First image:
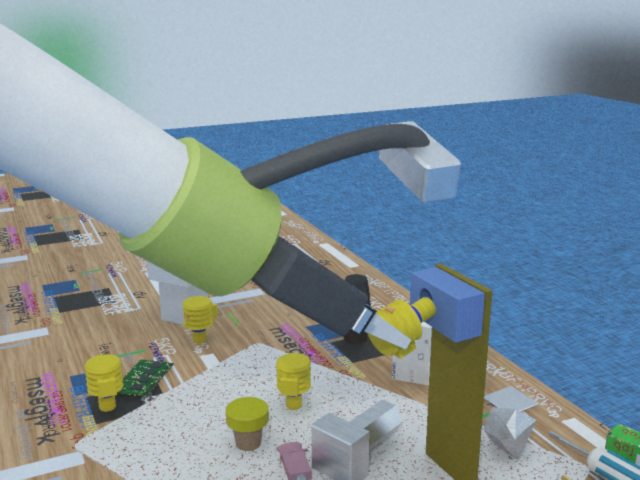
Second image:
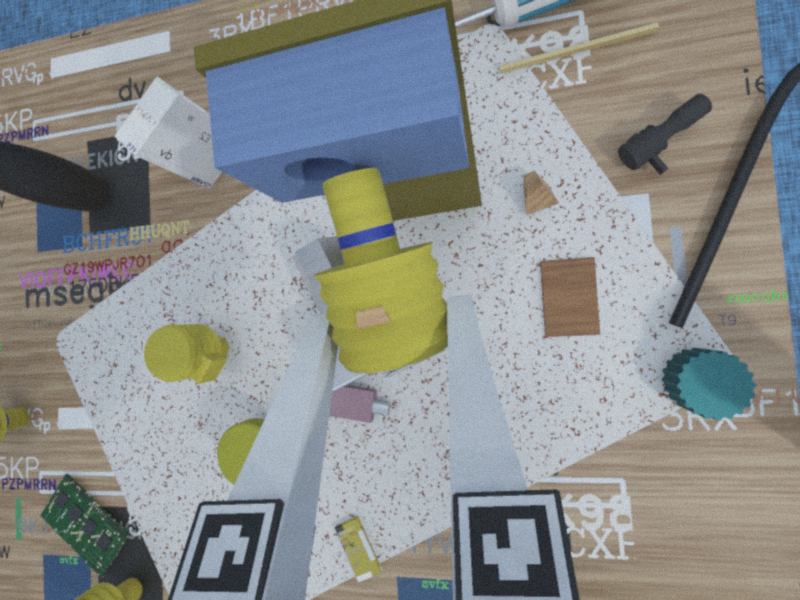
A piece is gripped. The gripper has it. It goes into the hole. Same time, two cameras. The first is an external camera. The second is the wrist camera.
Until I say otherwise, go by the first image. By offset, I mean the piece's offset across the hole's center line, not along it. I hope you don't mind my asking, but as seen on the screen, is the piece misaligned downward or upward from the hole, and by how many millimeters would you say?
Downward, 4.5 mm

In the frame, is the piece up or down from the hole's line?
It's down from the line in the frame.

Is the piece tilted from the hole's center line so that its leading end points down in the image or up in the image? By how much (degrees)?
15.1° up

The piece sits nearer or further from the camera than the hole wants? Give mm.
Nearer, 6.2 mm.

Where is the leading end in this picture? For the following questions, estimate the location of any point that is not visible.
[429, 306]

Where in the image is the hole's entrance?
[425, 300]

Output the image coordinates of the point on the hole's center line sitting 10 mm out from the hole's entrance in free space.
[413, 303]

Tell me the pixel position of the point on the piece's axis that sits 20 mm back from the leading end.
[407, 319]

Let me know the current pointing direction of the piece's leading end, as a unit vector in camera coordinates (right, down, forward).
[0.80, -0.41, 0.44]

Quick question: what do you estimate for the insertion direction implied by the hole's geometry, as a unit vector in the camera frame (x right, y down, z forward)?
[0.88, -0.16, 0.45]

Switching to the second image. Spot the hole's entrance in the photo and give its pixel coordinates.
[318, 172]

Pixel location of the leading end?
[350, 176]

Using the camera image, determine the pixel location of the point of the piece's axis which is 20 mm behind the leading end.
[372, 256]

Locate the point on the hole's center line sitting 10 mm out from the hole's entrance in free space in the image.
[322, 212]

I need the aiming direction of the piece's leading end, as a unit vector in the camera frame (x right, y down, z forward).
[-0.26, -0.95, -0.15]

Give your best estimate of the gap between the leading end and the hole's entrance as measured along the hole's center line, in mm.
2.2

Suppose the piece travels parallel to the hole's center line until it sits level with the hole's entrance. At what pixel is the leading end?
[349, 167]

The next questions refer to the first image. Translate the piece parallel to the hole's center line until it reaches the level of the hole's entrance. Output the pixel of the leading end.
[431, 305]
